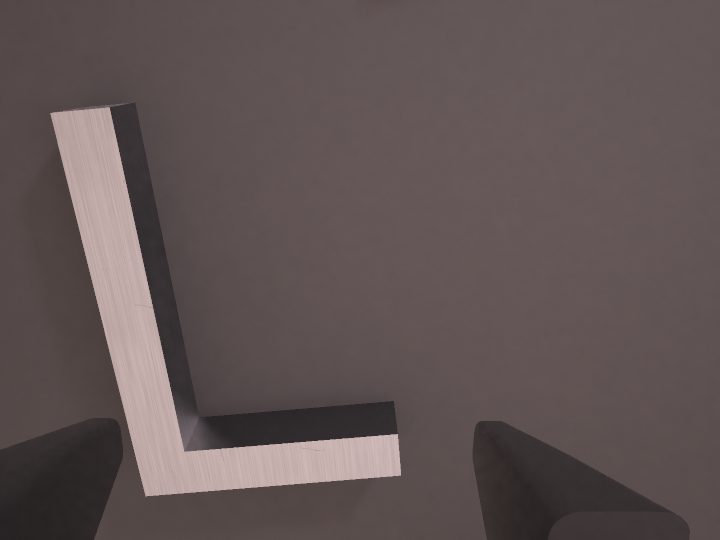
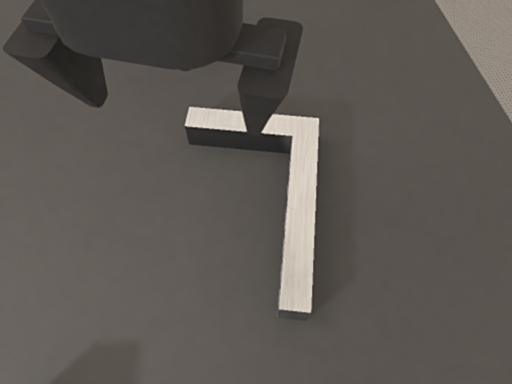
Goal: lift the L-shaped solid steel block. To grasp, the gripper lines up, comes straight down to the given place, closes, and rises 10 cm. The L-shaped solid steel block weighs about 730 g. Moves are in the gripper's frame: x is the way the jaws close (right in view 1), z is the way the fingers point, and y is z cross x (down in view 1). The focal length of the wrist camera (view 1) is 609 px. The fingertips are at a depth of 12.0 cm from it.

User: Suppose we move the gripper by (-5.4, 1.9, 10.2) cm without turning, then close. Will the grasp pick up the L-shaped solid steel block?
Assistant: Yes

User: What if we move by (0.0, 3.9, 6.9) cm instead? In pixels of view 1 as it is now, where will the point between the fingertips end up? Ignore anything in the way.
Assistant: (318, 416)

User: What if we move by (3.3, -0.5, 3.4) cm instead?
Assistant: (443, 341)

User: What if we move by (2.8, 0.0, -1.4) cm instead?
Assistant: (450, 489)

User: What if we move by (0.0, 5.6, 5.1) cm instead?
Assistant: (316, 496)
